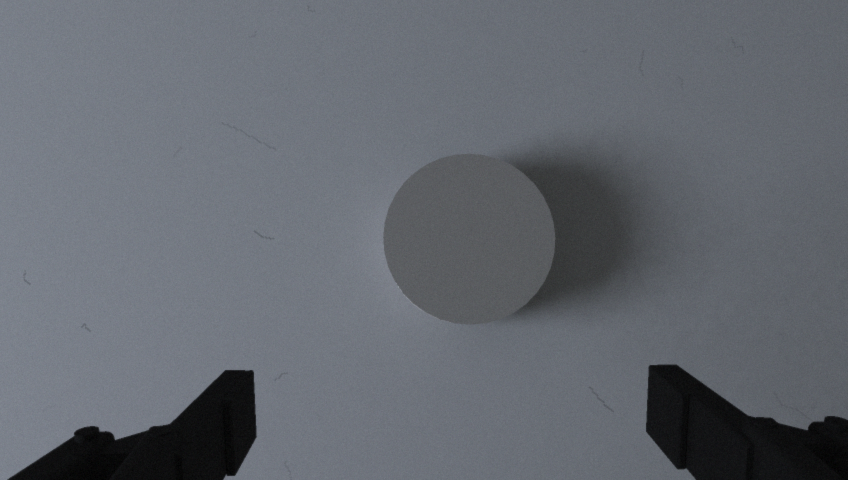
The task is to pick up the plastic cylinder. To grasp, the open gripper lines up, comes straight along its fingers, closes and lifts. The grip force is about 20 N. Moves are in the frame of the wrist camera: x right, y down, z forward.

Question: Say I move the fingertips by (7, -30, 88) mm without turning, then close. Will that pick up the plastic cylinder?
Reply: Yes.

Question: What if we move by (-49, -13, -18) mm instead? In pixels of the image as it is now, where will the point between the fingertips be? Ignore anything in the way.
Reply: (259, 365)

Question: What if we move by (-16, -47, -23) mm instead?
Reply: (389, 232)

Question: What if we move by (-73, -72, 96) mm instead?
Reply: (272, 177)

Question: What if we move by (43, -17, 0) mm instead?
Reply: (607, 338)

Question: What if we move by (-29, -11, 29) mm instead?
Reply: (358, 343)

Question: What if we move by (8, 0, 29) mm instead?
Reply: (471, 378)

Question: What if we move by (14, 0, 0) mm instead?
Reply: (500, 400)
